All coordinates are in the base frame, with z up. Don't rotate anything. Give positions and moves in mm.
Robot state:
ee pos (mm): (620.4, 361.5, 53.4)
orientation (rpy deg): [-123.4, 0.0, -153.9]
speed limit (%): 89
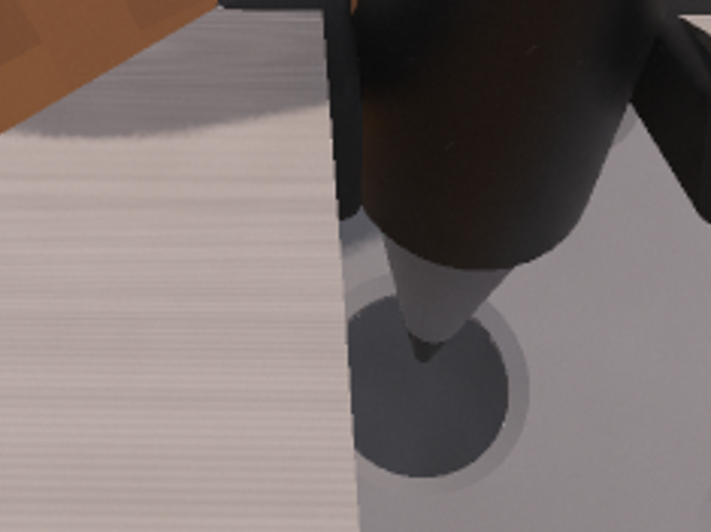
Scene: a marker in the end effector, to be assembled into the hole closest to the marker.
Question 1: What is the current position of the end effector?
(620.4, 361.5, 53.4)
